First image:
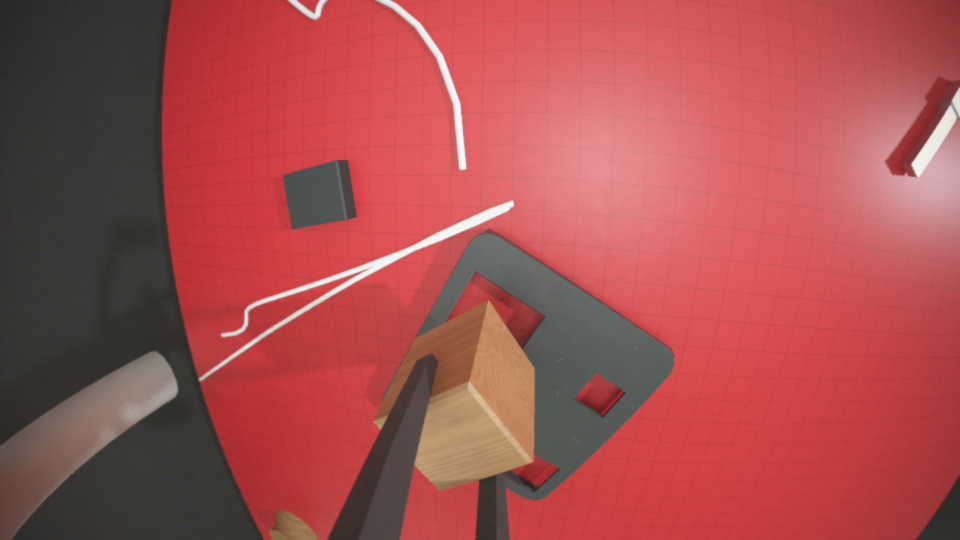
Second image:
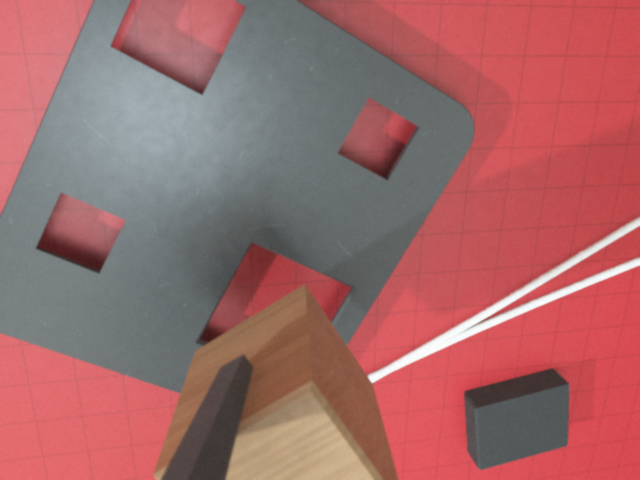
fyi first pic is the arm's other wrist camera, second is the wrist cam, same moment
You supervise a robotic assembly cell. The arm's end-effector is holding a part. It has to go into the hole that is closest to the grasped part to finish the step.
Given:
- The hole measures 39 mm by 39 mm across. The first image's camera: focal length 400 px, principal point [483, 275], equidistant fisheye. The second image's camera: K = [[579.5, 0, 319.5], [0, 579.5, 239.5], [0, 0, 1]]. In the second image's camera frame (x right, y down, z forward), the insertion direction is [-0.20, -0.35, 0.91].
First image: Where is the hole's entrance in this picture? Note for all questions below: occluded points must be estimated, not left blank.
[488, 325]
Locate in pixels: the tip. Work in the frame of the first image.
[474, 352]
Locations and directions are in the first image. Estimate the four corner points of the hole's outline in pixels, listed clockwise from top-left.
[474, 272], [543, 317], [501, 374], [438, 332]
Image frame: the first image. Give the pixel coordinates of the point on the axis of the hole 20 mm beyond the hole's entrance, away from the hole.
[477, 342]
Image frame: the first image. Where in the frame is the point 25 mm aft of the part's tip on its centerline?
[466, 388]
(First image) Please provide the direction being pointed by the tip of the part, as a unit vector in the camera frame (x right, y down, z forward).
[0.11, -0.36, 0.93]
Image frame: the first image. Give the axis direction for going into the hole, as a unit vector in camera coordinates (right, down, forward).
[0.26, -0.26, 0.93]
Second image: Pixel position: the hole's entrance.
[277, 315]
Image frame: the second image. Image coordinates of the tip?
[285, 365]
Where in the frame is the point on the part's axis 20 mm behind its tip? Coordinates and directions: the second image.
[284, 402]
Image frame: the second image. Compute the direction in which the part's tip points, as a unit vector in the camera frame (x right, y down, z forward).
[-0.05, -0.27, 0.96]
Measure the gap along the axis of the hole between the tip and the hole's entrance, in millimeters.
30.4
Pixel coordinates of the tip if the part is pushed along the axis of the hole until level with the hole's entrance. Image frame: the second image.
[272, 316]
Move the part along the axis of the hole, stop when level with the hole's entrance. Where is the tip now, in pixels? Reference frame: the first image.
[492, 325]
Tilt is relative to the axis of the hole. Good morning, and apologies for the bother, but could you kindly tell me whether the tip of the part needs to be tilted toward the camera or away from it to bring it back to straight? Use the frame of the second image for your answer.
Toward
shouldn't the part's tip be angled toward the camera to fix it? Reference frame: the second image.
yes
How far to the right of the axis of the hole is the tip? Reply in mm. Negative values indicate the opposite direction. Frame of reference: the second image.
-1.7
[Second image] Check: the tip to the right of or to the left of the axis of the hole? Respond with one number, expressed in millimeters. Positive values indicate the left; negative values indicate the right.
1.7
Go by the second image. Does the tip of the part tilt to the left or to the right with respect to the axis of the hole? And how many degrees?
7° right
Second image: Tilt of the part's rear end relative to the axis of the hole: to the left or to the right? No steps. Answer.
left
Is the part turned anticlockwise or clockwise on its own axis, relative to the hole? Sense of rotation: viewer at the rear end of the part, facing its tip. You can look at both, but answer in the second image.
clockwise
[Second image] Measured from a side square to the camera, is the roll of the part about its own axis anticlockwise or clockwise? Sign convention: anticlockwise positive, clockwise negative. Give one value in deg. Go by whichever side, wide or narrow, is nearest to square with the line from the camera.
34
